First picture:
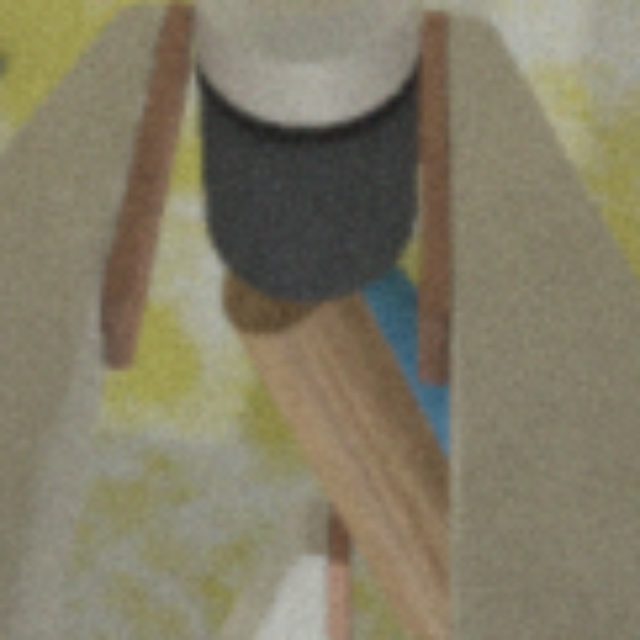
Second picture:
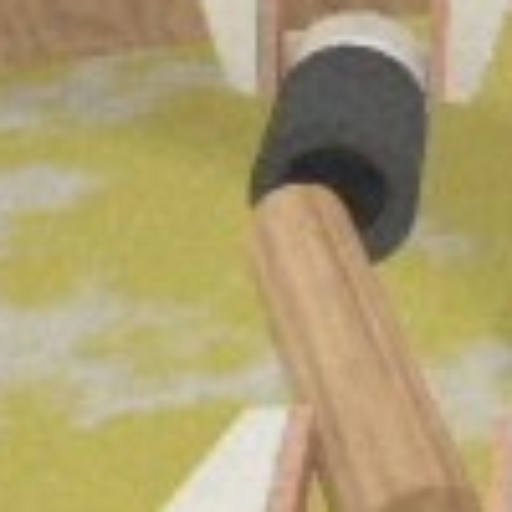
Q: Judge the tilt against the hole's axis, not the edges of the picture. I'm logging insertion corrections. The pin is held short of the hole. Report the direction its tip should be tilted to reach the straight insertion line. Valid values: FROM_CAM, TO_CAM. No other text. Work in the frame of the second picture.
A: TO_CAM
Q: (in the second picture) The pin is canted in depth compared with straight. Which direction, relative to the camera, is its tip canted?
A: Away from the camera
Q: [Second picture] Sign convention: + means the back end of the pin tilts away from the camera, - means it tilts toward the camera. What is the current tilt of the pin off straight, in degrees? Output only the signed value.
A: -6
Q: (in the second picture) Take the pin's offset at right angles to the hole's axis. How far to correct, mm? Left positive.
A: -2.5 mm
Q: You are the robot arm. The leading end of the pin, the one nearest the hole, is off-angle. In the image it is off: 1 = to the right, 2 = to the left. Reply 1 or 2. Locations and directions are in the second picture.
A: 2
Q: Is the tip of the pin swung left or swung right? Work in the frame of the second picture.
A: It's swung left.
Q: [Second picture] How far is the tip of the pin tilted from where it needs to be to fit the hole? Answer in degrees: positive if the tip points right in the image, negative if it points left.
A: -20°
